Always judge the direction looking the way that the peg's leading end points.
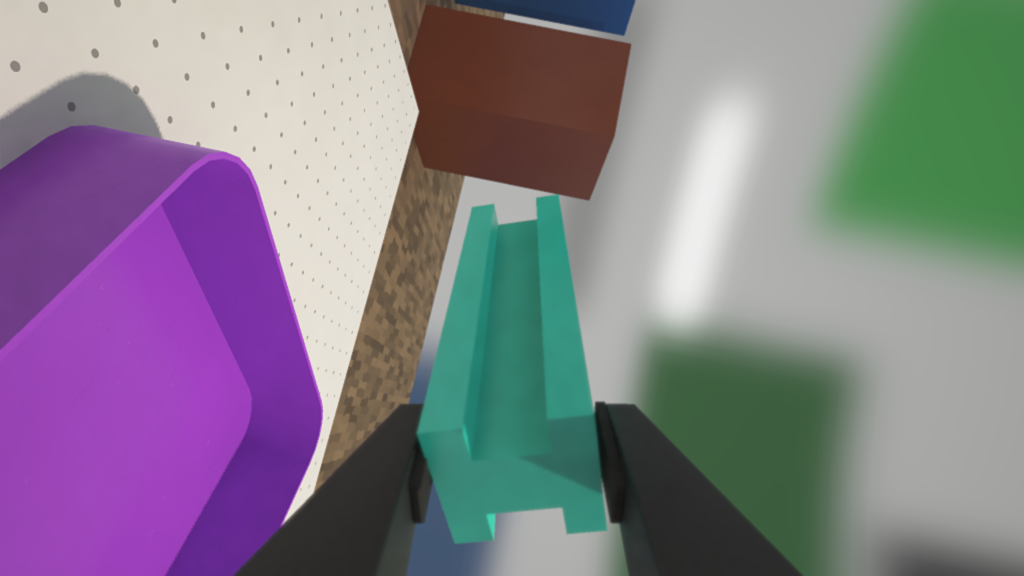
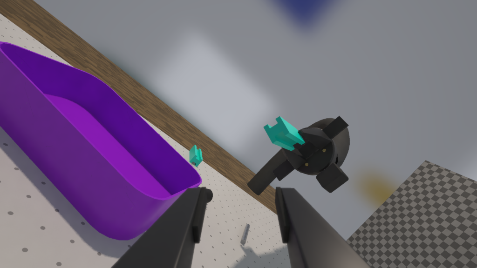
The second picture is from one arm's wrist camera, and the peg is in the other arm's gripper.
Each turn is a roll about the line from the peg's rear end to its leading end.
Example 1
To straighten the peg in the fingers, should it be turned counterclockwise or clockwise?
Clockwise
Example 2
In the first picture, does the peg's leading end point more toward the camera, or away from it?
Away
